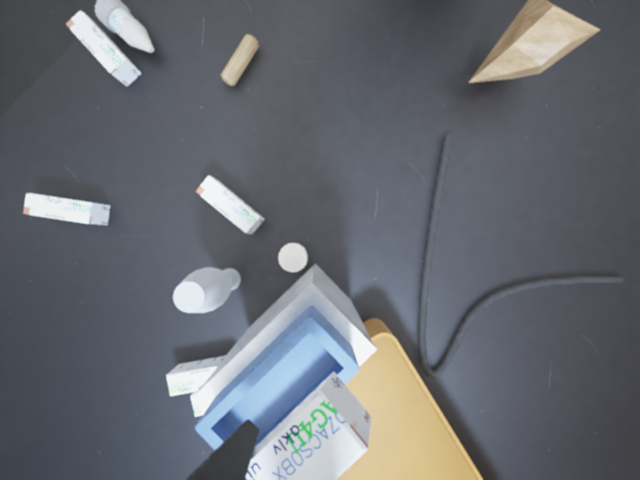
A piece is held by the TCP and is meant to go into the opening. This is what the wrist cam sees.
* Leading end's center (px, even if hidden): [291, 451]
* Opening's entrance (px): [277, 398]
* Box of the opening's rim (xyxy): [210, 332, 344, 464]
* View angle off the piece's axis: 27°
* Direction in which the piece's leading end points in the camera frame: [0.20, 0.20, 0.96]
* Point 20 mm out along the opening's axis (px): [269, 426]
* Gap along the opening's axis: 31.1 mm
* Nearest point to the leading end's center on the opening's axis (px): [264, 447]
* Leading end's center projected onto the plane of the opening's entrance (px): [298, 401]
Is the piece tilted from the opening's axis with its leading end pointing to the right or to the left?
Right
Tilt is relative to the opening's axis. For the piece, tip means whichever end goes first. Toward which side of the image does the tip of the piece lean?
Right
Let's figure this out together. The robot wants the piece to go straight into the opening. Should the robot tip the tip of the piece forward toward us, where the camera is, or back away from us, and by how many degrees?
Forward toward us, 9 degrees.
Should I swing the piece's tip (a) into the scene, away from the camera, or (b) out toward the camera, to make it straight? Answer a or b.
b
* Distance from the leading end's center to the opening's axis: 8.9 mm
